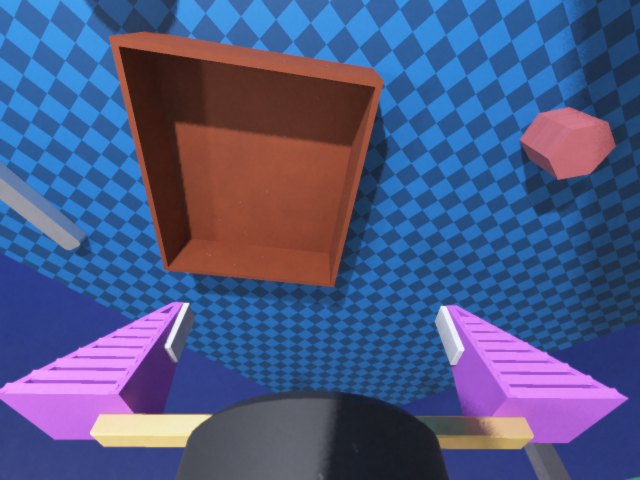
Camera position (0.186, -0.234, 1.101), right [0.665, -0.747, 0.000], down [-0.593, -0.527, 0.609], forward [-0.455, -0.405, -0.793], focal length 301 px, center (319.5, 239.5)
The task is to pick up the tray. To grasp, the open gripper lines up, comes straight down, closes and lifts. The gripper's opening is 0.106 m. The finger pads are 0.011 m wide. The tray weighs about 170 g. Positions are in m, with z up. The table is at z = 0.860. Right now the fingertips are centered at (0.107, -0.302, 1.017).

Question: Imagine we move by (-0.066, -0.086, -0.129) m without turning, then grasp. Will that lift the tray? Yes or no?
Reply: No

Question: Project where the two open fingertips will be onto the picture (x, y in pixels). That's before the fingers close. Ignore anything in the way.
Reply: (285, 277) and (392, 278)

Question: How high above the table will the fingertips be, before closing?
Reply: 0.028 m
